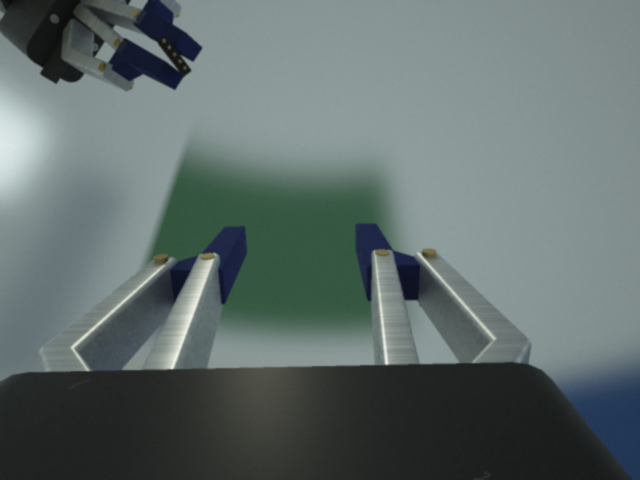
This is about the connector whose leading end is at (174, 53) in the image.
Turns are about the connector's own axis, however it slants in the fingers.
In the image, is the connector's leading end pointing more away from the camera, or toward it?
Toward
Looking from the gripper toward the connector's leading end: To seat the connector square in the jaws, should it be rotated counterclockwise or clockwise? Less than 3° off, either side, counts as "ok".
Clockwise
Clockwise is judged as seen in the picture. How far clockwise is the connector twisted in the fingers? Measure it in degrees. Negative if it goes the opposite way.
17.9
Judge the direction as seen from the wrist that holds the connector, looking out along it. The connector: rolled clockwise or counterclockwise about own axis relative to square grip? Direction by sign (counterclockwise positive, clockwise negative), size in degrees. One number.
17.9
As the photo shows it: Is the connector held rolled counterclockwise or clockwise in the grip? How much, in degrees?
Clockwise, 17.9°
